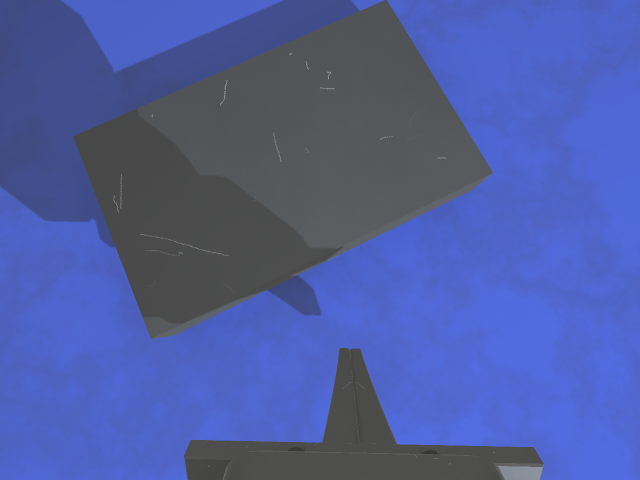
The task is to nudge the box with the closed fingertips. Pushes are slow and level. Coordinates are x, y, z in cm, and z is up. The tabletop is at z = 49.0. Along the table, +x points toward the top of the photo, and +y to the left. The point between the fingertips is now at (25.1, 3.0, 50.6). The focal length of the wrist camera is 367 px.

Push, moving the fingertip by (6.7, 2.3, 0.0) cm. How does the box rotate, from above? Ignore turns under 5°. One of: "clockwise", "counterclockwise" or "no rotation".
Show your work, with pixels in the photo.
The push goes from (349, 355) to (295, 196).
In the photo, it goes mostly up.
The center of mass is at (282, 164). Projected to the push's height, it's at (281, 160).
The push's line passes through the center of mass.
Pushing up, through the center of mass, slides it with almost no turn.
Answer: no rotation

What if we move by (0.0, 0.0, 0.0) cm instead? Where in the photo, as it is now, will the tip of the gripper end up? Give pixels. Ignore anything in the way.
(349, 355)

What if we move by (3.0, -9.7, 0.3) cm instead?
(587, 279)

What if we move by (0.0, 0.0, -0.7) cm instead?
(348, 353)

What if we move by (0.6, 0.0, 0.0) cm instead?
(349, 340)

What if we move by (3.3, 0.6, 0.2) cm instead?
(334, 274)
